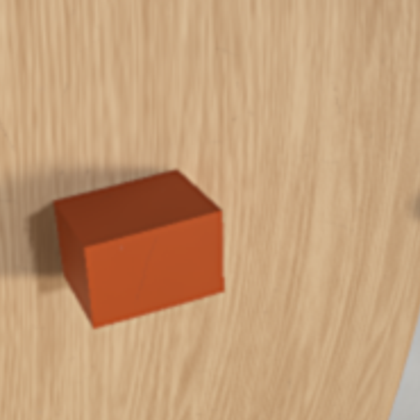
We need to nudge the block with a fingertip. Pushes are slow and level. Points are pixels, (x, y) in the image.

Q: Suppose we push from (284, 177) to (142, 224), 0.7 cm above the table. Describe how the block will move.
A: It slides along with almost no turn.

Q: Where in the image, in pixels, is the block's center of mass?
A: (138, 245)
